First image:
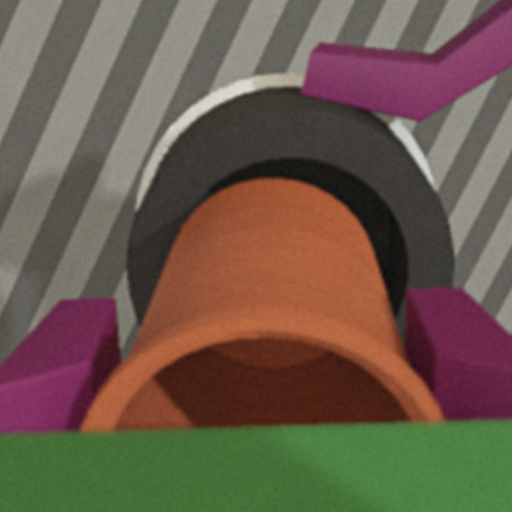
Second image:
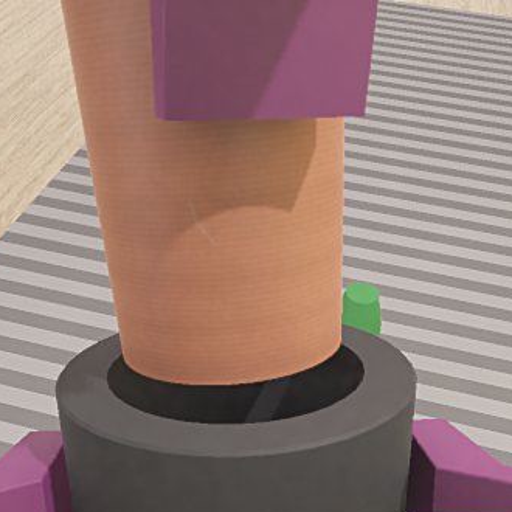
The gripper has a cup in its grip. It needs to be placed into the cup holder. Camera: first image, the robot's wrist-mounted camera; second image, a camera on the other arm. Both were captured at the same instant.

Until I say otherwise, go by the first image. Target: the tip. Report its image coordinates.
(272, 278)
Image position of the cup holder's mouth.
(289, 274)
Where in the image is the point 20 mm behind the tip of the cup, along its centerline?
(269, 345)
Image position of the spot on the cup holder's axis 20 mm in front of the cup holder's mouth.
(294, 332)
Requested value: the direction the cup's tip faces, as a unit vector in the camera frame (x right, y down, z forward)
[0.04, -0.38, 0.92]
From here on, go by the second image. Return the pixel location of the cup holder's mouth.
(235, 366)
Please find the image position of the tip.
(231, 342)
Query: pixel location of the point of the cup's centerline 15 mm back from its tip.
(221, 220)
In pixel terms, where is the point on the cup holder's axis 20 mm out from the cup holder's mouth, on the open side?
(230, 200)
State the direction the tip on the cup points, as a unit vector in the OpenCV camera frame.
[0.08, 0.90, 0.43]
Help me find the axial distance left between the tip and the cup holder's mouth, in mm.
2.4
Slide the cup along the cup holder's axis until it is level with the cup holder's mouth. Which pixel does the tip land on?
(232, 359)
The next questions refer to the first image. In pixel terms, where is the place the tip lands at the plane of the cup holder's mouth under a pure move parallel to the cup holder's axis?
(271, 272)
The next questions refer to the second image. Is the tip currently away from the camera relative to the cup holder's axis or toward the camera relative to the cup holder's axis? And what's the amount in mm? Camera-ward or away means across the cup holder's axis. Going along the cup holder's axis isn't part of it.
2.4 mm away
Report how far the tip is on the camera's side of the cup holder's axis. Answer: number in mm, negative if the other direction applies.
-2.4
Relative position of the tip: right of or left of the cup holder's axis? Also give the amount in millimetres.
0.3 mm left
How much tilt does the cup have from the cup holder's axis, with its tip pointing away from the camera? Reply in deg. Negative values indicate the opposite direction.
-1
